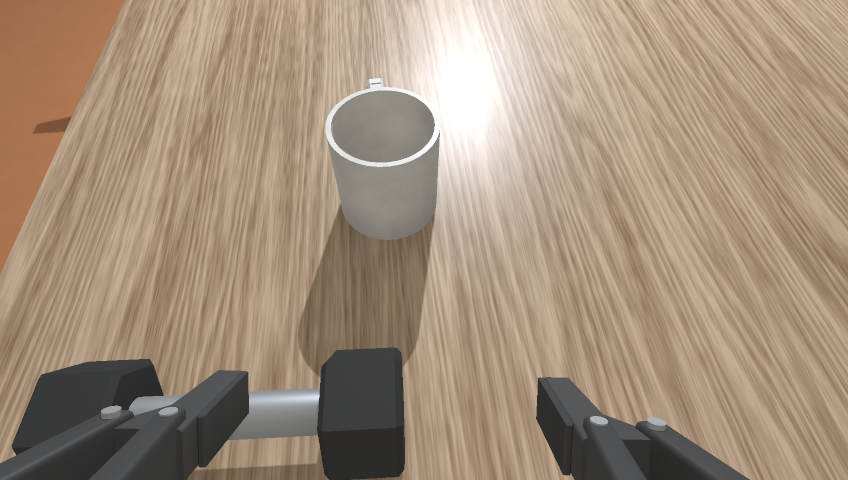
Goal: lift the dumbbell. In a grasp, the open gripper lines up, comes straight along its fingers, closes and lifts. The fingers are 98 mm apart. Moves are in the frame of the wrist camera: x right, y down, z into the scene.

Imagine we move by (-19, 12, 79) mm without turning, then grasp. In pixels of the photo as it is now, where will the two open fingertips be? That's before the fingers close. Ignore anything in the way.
(269, 365) and (463, 369)

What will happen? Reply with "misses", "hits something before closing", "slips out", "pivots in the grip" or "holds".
slips out

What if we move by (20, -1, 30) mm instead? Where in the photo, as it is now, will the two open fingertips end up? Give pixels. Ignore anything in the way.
(326, 365) and (568, 370)

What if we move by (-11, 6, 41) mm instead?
(259, 374) and (488, 379)
